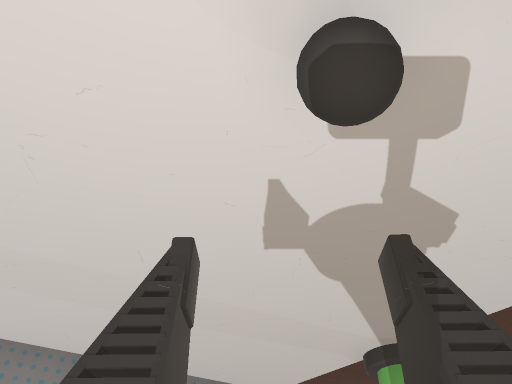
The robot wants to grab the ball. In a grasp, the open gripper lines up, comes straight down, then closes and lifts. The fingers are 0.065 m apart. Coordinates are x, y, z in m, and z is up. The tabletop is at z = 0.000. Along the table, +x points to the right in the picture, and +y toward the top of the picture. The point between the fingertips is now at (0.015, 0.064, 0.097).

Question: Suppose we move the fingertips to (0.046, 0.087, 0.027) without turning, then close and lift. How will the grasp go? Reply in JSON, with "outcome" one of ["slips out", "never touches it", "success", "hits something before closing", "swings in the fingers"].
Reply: {"outcome": "success"}

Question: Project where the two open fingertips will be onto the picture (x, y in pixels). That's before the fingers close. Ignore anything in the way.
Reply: (280, 81) and (432, 78)

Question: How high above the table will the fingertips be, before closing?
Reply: 0.027 m

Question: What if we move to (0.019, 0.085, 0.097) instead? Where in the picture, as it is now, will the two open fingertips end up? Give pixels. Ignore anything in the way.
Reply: (203, 212) and (413, 209)

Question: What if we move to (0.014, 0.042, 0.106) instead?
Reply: (201, 300) and (372, 298)

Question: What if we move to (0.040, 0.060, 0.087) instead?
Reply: (267, 233) and (440, 230)

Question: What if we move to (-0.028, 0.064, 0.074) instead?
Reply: (95, 199) and (260, 197)
